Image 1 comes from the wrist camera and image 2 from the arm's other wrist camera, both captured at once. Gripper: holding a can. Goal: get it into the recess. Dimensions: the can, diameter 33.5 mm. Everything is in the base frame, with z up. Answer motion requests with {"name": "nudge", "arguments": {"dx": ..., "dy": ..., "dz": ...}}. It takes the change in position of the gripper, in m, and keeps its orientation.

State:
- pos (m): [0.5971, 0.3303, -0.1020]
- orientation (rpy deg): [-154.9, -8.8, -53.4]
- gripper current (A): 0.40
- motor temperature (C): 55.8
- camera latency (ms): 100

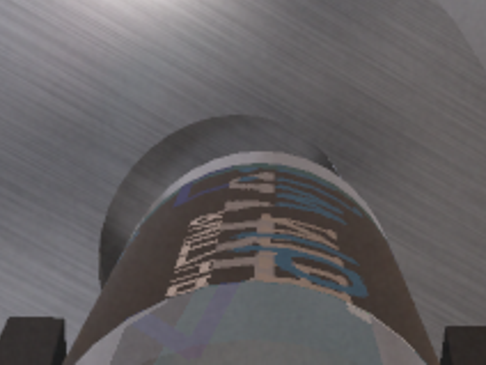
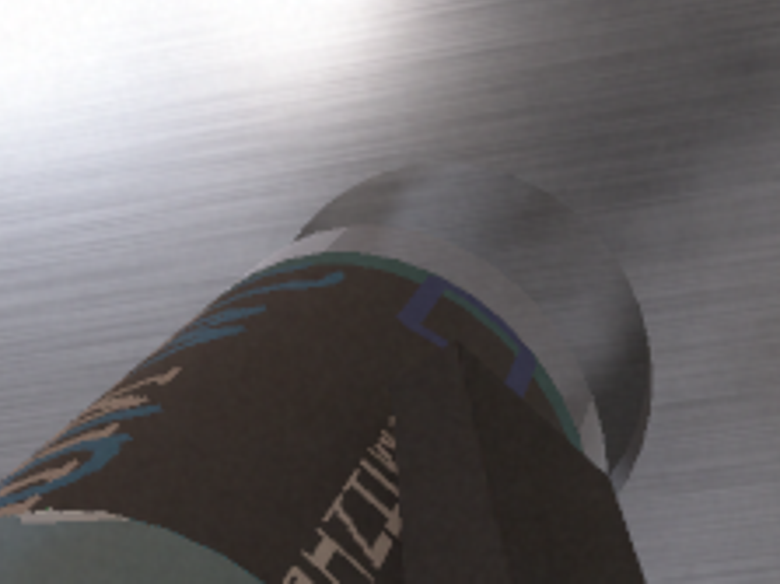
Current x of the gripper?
0.5971 m
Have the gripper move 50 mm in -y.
{"name": "nudge", "arguments": {"dx": 0.0000, "dy": -0.0500, "dz": 0.0000}}
